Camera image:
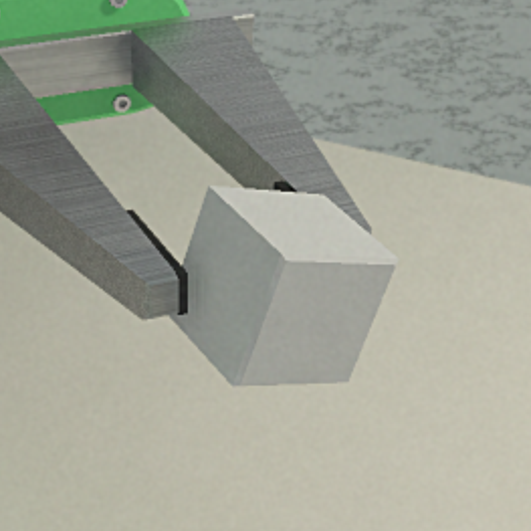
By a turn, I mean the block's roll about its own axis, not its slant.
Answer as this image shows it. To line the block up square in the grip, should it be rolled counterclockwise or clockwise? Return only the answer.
counterclockwise

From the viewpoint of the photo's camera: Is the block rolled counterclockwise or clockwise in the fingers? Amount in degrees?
clockwise, 18 deg

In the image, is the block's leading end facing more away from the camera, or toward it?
toward

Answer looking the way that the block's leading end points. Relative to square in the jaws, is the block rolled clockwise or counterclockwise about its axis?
counterclockwise
